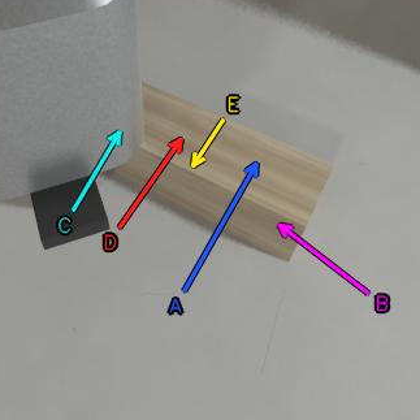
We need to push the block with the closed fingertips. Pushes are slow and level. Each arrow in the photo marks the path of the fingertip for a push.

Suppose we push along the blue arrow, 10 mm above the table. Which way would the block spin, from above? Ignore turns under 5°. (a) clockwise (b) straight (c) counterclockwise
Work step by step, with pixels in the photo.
The push goes from [184, 290] to [256, 164].
In the photo, it goes mostly up.
The center of mass is at [207, 165]. Projected to the push's height, it's at [206, 173].
The push's line passes right of the center of mass.
Pushing up, right of the center of mass, turns it counterclockwise.
Answer: c
